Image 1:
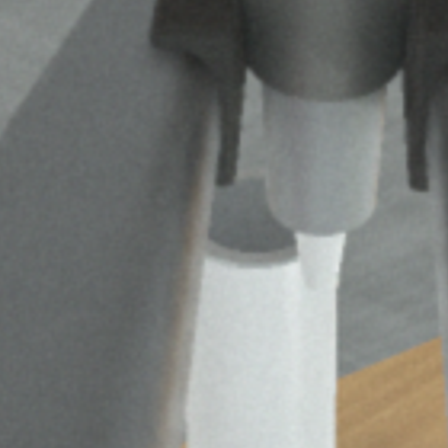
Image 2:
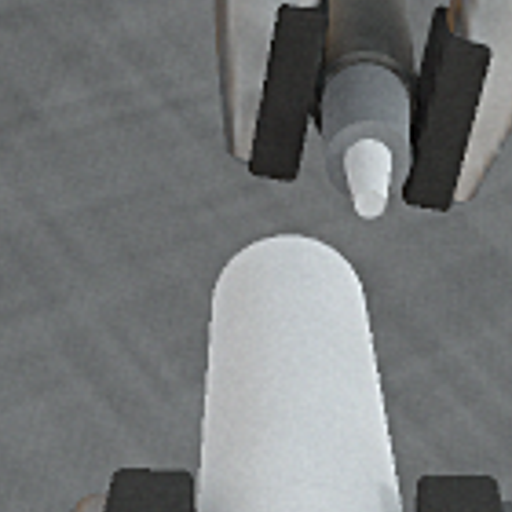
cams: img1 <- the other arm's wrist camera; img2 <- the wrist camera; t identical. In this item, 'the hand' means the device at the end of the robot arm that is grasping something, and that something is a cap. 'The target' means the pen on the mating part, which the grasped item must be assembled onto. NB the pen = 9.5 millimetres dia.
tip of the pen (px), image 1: (319, 278)
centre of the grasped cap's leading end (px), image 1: (257, 213)
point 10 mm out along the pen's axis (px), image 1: (317, 358)
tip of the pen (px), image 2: (370, 203)
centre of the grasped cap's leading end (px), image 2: (288, 307)
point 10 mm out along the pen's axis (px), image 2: (372, 253)
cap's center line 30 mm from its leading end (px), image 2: (295, 446)
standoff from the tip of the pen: 3.6 mm
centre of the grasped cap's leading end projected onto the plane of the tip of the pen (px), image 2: (289, 289)
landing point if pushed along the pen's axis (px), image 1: (257, 185)

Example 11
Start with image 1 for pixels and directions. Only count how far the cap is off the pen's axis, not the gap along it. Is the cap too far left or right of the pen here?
left

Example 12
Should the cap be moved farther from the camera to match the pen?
No

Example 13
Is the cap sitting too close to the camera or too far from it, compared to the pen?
Too far

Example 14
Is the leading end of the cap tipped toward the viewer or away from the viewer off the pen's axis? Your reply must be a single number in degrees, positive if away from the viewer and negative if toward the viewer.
9

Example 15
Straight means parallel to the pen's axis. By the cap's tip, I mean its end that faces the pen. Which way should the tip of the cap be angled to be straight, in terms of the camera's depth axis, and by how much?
Toward the camera, 9°

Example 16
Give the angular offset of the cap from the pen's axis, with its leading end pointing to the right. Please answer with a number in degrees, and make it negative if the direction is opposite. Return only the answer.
0
